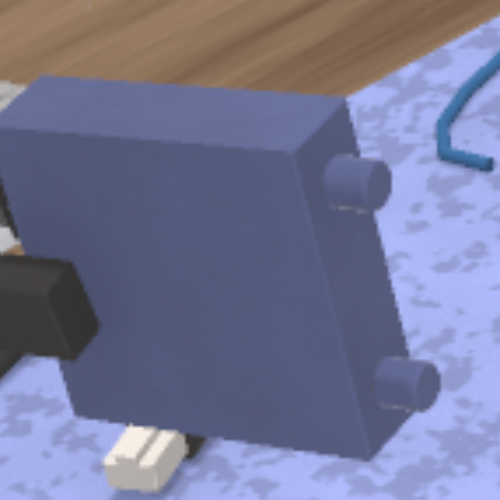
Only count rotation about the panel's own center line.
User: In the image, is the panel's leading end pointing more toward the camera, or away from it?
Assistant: toward
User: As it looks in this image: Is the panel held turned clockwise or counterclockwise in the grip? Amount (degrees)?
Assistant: clockwise, 8°
